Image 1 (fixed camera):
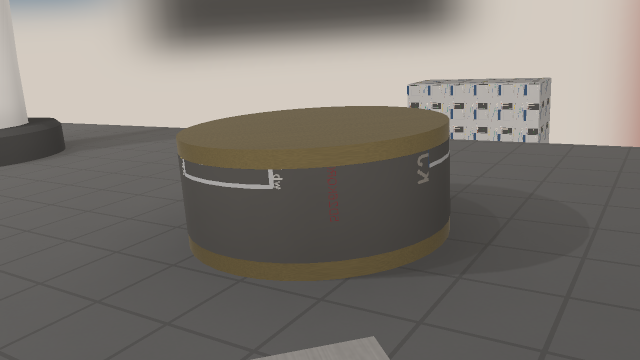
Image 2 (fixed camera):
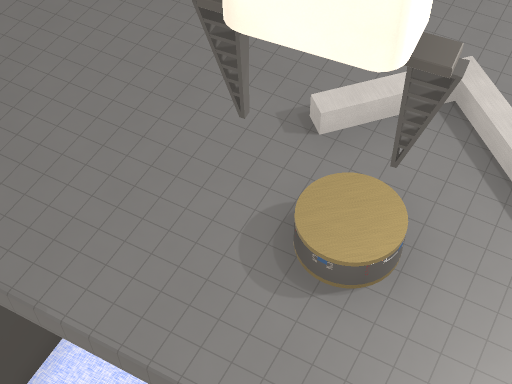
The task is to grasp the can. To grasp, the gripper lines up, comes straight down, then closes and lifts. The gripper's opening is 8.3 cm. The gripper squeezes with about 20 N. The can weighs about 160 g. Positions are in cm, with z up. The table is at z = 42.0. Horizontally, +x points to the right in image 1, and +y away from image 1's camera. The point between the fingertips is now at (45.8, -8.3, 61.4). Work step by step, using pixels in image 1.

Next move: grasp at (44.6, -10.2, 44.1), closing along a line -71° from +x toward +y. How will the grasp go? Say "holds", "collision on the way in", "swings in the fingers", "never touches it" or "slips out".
Open fingertips: (349, 123) and (440, 152)
Their height above the table: 2.1 cm
Way in: a finger hits the can at (442, 113).
Answer: collision on the way in
